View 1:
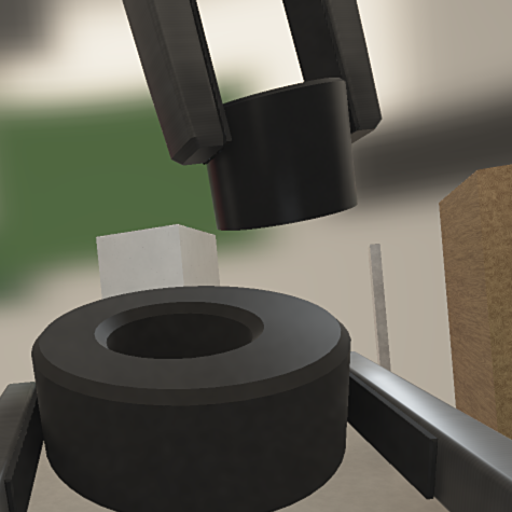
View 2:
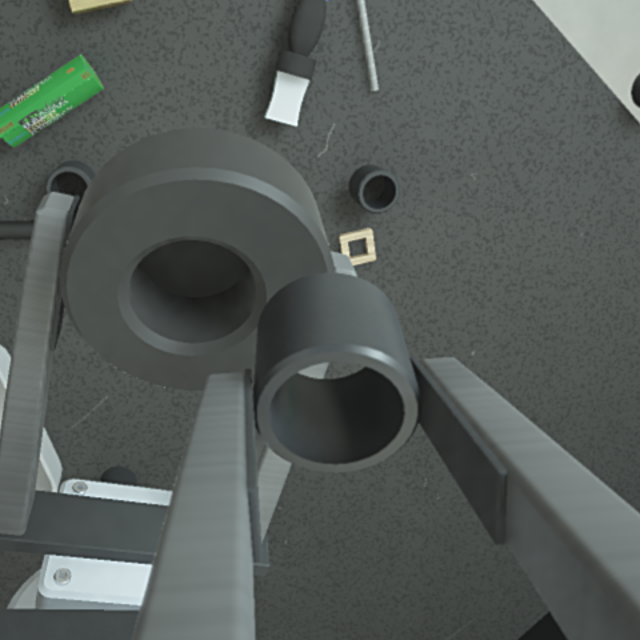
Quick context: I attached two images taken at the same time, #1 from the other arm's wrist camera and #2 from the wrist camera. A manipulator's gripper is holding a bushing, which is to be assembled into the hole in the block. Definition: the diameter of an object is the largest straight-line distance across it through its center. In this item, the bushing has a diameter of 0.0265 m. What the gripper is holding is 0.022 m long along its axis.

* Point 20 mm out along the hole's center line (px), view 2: (190, 365)
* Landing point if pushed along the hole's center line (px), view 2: (315, 281)
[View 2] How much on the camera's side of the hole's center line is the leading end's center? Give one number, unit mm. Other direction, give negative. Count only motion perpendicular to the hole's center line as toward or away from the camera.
1.7
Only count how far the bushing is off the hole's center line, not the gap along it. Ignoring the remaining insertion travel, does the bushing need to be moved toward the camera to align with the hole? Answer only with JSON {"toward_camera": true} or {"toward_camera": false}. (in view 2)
{"toward_camera": false}
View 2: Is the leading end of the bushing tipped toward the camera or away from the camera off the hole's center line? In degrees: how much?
Away, 6°
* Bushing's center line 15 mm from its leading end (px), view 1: (273, 137)
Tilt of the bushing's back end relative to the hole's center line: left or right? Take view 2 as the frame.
Left
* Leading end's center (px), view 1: (284, 215)
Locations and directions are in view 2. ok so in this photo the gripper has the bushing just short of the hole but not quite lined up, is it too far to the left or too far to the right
too far to the right
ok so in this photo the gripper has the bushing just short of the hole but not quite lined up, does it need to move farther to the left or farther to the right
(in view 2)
farther to the left
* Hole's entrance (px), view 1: (177, 326)
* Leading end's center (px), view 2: (327, 334)
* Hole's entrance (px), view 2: (193, 300)
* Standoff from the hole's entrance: 17.2 mm
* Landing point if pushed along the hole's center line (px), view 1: (283, 298)
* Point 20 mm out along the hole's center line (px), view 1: (171, 218)
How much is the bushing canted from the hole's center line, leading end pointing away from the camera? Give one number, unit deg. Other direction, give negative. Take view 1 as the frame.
-2
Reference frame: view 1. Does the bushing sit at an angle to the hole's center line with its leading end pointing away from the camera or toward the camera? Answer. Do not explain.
Toward
